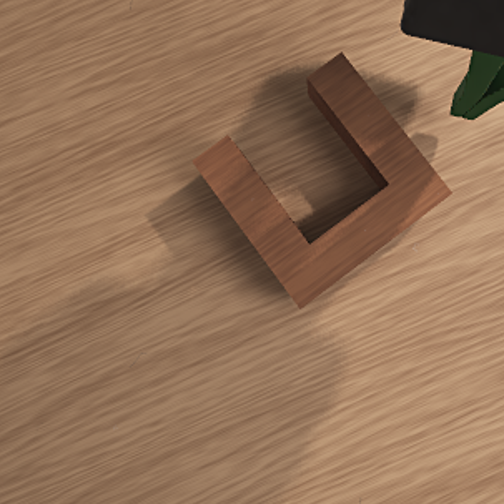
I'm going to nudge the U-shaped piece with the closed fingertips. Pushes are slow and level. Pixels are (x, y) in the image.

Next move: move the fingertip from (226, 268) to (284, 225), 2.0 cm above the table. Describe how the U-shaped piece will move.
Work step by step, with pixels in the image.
In the image, it goes mostly right.
The center of mass is at (329, 192).
The push's line passes through the center of mass.
Pushing right, through the center of mass, slides it with almost no turn.
Answer: It slides along with almost no turn.
